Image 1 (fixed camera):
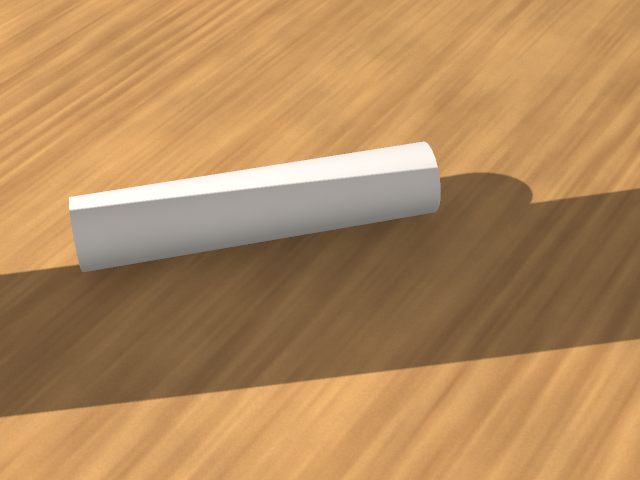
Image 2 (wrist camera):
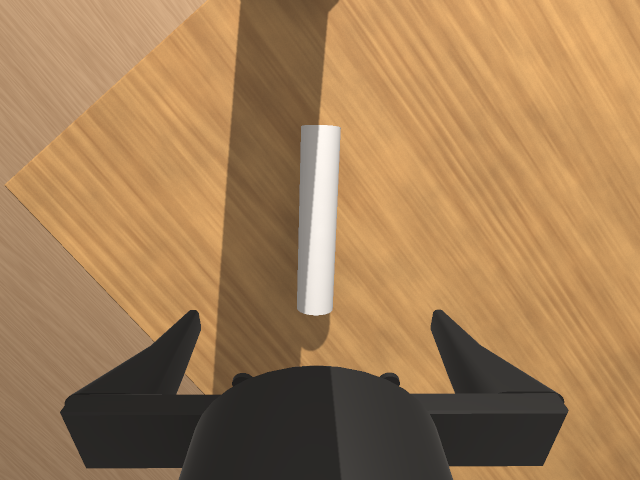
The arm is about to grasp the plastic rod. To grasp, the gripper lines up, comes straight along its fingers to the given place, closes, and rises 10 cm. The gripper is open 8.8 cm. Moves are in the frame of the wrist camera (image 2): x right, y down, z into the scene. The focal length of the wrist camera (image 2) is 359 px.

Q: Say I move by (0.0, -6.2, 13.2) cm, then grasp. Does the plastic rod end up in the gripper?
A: Yes.

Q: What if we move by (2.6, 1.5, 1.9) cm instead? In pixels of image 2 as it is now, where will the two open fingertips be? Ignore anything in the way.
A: (274, 345) and (477, 344)

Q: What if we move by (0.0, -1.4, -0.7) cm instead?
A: (192, 285) and (438, 285)
